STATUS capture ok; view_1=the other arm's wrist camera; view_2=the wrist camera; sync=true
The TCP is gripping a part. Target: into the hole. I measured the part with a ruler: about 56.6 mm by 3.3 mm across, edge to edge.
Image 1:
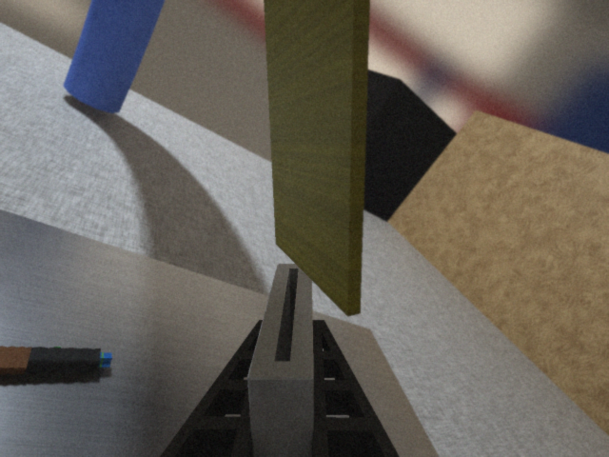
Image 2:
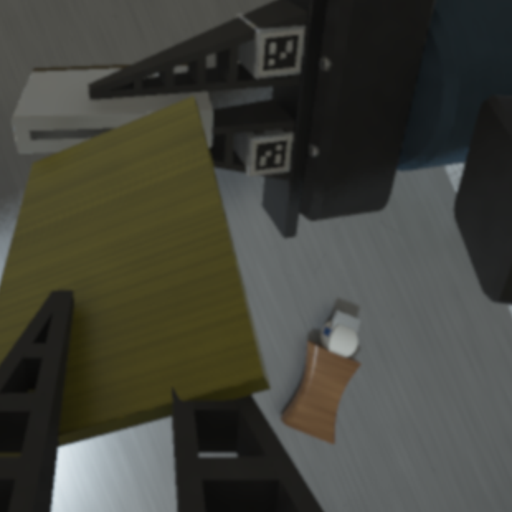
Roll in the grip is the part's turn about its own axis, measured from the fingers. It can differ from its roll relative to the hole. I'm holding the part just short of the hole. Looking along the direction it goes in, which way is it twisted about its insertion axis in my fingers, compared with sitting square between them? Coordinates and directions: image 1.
Counterclockwise
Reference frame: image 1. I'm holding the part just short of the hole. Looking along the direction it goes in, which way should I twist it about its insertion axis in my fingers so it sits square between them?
Clockwise
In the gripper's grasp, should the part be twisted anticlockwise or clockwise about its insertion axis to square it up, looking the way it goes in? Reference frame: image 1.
Clockwise
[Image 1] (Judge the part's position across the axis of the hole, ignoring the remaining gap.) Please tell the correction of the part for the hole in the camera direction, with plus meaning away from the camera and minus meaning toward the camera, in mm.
+1.0 mm
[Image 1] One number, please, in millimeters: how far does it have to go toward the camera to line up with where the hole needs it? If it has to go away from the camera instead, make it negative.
-1.0 mm
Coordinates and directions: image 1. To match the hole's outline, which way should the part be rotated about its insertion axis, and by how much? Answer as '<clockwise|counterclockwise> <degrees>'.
clockwise 23
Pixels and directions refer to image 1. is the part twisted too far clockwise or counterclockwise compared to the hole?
counterclockwise
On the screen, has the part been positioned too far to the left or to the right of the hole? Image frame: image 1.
It has been positioned too far to the right.
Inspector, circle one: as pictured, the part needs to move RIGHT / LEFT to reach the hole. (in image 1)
Left
